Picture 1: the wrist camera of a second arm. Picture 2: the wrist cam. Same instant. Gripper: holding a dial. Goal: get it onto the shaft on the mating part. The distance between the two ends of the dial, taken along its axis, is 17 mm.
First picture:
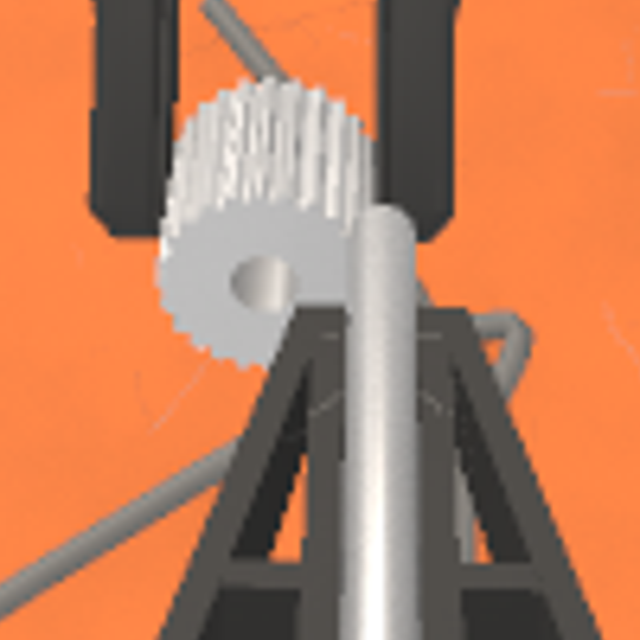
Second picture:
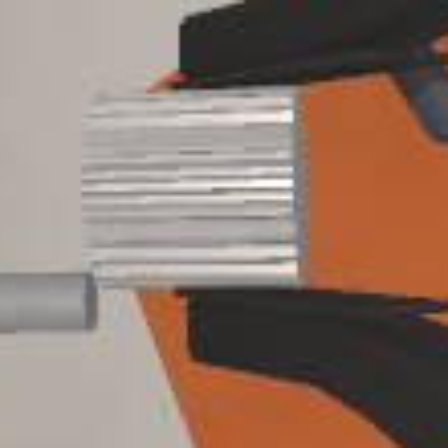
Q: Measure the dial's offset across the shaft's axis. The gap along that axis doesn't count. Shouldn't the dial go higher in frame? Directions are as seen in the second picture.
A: No
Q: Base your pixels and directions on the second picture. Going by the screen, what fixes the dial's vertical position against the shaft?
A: Bring it lower
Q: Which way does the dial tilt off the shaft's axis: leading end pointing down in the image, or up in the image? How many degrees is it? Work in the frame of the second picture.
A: up, 0.7 degrees
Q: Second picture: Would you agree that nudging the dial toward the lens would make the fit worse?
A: No
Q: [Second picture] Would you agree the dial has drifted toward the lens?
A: No
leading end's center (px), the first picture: [264, 284]
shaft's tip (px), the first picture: [382, 232]
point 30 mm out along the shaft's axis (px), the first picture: [382, 35]
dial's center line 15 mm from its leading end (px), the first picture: [274, 177]
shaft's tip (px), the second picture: [91, 301]
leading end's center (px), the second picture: [103, 191]
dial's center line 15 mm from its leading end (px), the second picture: [273, 186]
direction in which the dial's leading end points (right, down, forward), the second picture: [-0.97, 0.03, 0.22]
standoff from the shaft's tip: 0.3 mm
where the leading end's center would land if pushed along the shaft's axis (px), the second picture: [101, 191]
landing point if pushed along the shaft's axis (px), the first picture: [264, 286]
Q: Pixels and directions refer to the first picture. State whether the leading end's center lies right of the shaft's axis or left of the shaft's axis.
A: left
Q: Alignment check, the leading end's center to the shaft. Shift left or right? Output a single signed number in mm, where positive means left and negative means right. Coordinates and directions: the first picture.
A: -9.1
